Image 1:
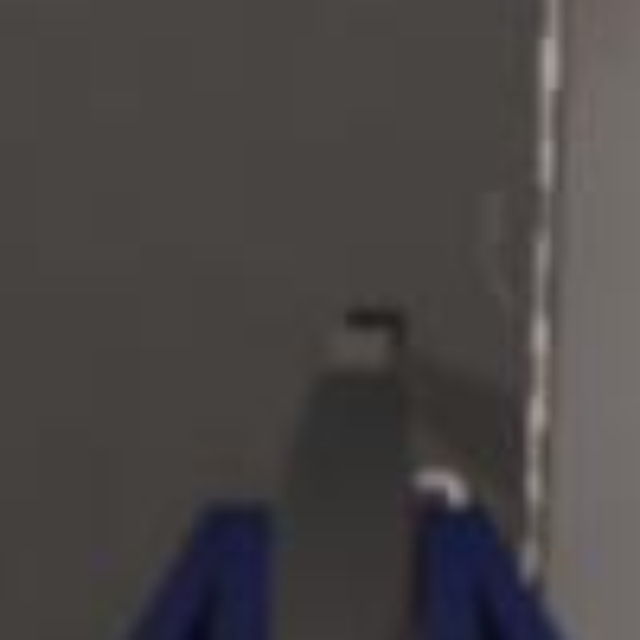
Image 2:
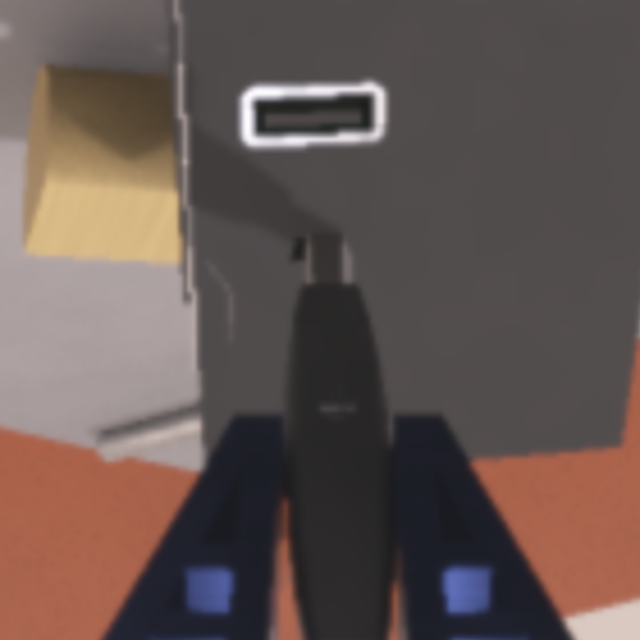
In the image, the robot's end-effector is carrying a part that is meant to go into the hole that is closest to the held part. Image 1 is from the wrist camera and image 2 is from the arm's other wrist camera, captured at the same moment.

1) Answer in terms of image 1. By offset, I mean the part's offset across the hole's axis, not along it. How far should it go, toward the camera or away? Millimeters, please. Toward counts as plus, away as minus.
+1.3 mm
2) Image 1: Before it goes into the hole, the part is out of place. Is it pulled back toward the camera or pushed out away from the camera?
Pushed out
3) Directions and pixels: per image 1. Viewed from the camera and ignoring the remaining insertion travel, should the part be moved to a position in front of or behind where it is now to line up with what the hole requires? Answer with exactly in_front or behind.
in_front
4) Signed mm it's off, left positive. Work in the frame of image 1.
1.1 mm
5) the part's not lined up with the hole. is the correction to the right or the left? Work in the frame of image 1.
to the right
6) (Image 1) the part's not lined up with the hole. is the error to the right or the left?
to the left
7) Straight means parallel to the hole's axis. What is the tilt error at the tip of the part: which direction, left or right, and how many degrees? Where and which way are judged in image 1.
Left, 3°
